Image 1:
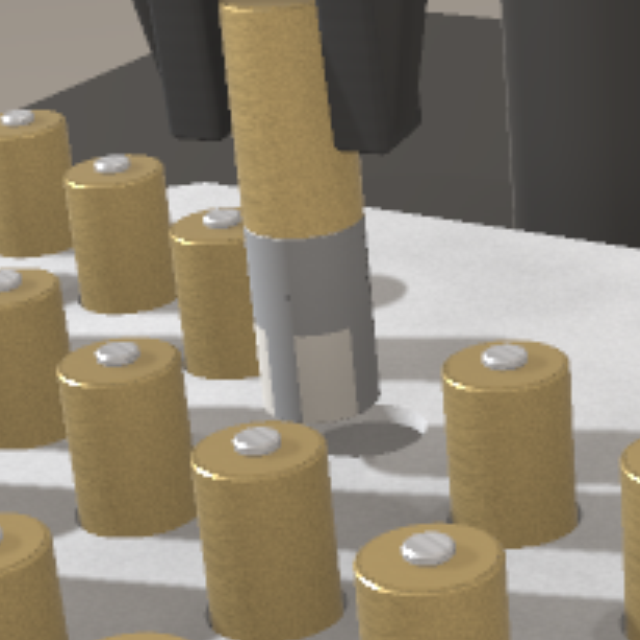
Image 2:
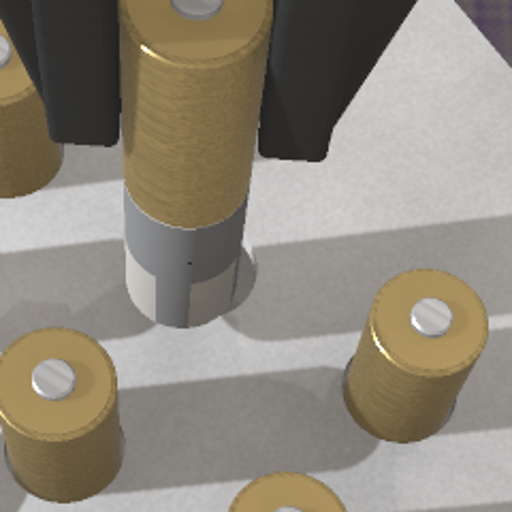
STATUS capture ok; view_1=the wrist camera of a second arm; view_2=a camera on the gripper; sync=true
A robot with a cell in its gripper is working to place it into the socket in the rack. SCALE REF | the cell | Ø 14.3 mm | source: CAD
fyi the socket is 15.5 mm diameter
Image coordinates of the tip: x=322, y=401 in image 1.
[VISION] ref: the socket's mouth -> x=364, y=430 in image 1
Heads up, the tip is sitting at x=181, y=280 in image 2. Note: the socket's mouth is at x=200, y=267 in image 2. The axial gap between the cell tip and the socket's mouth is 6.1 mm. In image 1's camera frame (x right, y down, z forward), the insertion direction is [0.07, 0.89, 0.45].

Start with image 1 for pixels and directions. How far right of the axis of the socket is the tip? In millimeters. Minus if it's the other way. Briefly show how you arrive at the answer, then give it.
Tip at x=322, y=401, socket at x=364, y=430
Gap along the axis ≈ 6.1 mm
Pushed straight in, it lands at x=326, y=446
Its miss has a component of 39.4 px left
Scale that way ≈ 8.07 px/mm
Offset = 39.4 / 8.07 = 4.9 mm
So: -4.9
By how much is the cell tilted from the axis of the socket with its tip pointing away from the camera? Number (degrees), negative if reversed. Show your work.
If it were straight, the cell would be seen about 66° from end-on
It's seen about 66° from end-on
Its top leans 66 - 66 = 0°
So: 0
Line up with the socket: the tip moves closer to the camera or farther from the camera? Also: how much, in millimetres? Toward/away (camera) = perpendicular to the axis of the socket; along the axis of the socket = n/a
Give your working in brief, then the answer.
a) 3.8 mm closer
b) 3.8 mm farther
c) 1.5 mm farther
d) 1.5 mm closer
Image 1: tip at x=322, y=401, socket at x=364, y=430
Image 2: tip at x=181, y=280, socket at x=200, y=267
Let g be the gap along the axis, d the offset away from image 1's camera, and s the offset to the right in image 1
s ≈ -4.9 mm
In image 1 it looks 4.0 mm out along the axis: 0.91 g + 0.42 d = 4.0
In image 2 it looks -2.3 mm across the axis (right is positive): -0.51 d + 0.86 s = -2.3
Solving: g = 6.1 mm, d = -3.8 mm
So: b
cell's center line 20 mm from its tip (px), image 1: x=306, y=245
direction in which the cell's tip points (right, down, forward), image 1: [0.07, 0.89, 0.45]
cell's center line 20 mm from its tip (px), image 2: x=186, y=190
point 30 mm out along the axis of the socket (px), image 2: x=211, y=128
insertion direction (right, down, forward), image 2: [-0.07, 0.28, 0.96]
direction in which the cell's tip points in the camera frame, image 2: [-0.07, 0.28, 0.96]
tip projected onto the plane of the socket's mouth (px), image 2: x=180, y=303
